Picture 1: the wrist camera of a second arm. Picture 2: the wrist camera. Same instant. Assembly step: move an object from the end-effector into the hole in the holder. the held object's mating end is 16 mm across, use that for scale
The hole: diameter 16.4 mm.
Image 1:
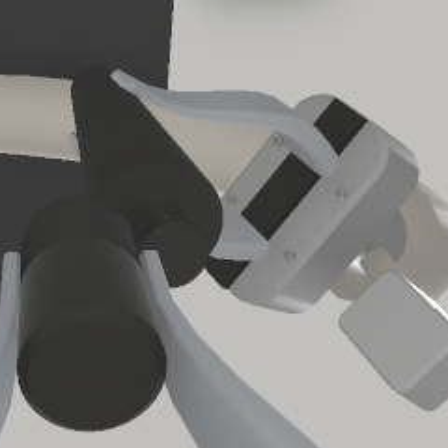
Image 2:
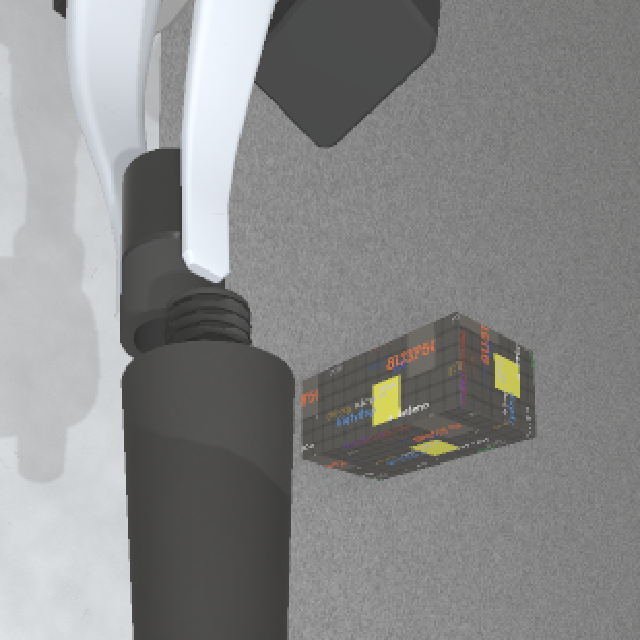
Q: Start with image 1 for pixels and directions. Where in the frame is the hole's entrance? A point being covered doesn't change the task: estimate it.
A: (77, 246)
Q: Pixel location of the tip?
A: (172, 258)
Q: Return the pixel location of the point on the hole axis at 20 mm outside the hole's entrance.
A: (72, 204)
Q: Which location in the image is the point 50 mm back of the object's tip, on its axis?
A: (130, 164)
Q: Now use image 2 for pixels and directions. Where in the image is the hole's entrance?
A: (173, 340)
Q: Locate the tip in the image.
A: (207, 309)
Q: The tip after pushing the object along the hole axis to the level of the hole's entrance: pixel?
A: (207, 275)
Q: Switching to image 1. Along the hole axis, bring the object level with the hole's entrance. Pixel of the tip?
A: (179, 275)
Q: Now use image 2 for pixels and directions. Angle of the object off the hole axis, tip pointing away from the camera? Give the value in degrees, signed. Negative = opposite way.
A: -4
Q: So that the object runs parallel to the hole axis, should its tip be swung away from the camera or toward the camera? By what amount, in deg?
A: away, 4 degrees
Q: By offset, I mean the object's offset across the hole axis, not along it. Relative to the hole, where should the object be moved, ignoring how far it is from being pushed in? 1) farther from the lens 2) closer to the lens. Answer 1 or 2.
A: 1
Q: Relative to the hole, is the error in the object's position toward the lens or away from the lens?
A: Toward the lens
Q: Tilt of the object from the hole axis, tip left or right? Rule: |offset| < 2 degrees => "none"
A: none
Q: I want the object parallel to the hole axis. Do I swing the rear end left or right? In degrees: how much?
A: 0 degrees
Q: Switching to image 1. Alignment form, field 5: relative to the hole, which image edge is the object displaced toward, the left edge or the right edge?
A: Right edge
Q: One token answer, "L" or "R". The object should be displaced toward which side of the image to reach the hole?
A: L
